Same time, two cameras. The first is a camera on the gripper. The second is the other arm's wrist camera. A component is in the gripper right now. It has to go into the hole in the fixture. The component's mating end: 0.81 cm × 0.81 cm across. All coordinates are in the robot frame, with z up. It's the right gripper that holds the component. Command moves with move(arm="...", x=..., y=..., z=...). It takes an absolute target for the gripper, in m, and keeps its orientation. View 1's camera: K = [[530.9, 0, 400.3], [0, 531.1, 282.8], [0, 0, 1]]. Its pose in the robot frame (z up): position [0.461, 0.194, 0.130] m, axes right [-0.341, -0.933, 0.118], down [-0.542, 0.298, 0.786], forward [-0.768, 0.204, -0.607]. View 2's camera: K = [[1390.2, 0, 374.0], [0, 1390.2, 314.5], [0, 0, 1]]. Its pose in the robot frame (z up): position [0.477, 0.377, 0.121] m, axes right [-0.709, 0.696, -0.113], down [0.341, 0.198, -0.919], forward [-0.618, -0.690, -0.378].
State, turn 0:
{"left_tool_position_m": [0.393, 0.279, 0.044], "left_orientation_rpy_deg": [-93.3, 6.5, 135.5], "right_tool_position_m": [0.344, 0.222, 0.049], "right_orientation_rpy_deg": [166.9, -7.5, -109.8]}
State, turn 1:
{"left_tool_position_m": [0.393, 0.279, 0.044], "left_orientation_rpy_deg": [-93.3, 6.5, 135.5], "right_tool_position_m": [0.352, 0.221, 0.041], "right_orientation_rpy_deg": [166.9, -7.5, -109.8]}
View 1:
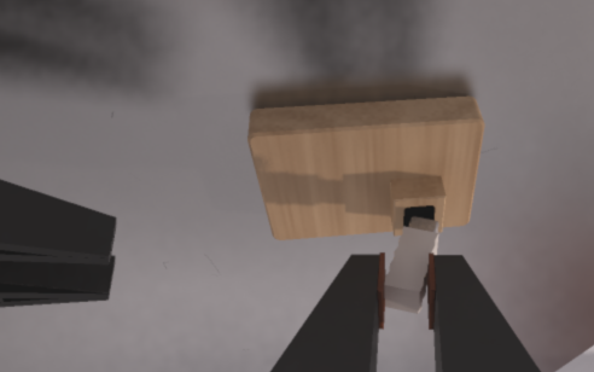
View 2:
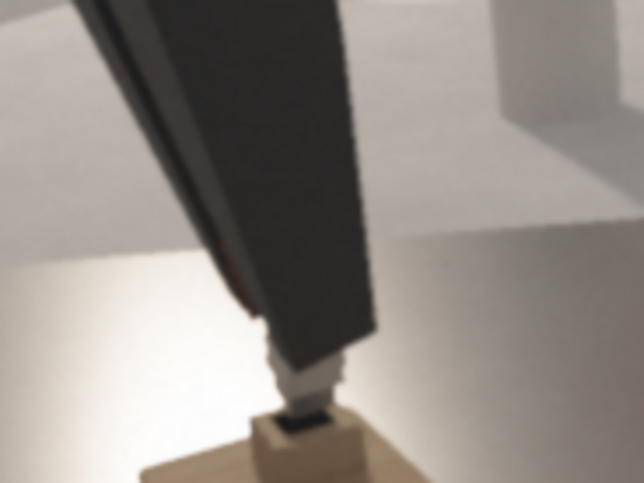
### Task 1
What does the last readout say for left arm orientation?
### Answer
[-93.3, 6.5, 135.5]

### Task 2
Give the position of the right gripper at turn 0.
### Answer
[0.344, 0.222, 0.049]
